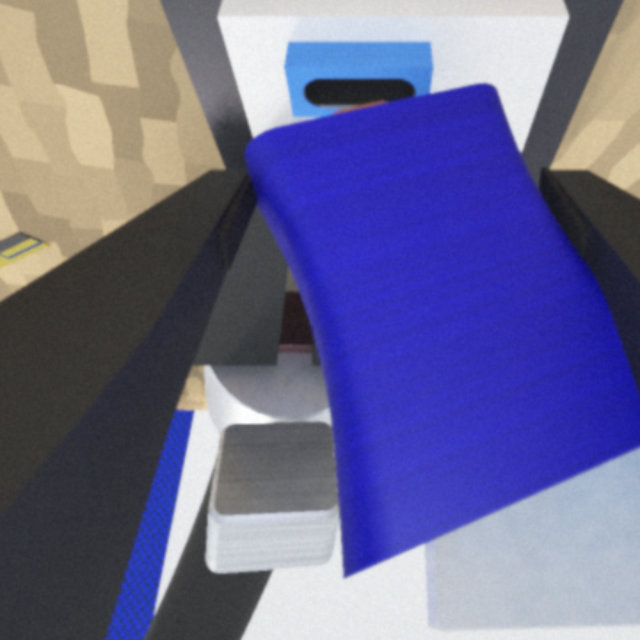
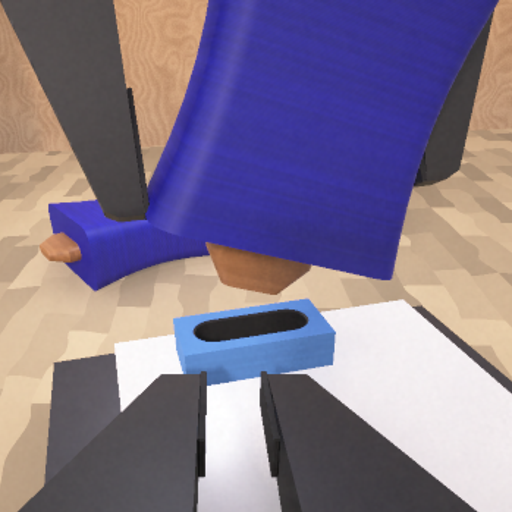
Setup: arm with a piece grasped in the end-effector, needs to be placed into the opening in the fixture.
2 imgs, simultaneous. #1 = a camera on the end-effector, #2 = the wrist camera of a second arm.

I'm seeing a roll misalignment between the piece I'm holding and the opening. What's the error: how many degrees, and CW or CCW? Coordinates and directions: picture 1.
3° CW

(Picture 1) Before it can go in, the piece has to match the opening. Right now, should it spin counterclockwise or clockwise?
counterclockwise

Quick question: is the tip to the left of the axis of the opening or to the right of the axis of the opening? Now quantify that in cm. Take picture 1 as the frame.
right, 0.03 cm

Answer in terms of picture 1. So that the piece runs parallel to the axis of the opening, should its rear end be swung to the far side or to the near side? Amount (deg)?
far side, 2 deg

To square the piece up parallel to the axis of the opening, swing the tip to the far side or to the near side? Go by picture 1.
near side

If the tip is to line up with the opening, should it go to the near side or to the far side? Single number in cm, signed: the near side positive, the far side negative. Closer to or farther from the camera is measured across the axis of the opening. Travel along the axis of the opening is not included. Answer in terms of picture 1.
-0.26

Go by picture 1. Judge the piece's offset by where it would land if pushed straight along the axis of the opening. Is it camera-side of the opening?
Yes.

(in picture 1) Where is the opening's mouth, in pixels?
(359, 93)

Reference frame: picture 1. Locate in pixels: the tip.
(360, 111)

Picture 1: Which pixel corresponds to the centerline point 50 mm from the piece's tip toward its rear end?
(454, 325)

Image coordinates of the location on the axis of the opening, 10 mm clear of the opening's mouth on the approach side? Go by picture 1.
(358, 126)

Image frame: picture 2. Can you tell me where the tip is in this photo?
(249, 287)

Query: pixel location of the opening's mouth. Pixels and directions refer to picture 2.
(251, 324)

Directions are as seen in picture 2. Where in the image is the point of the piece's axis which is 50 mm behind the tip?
(332, 33)

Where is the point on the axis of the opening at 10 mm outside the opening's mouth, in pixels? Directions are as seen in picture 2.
(250, 284)

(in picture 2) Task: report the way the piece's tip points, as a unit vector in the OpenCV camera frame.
[-0.27, 0.85, 0.45]

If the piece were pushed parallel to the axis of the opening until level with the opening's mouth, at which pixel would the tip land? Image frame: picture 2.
(249, 319)

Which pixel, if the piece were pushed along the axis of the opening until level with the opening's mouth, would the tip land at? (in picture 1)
(360, 85)

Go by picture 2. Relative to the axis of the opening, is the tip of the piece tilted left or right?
left

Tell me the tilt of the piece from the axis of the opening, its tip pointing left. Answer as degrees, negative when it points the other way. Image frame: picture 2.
18
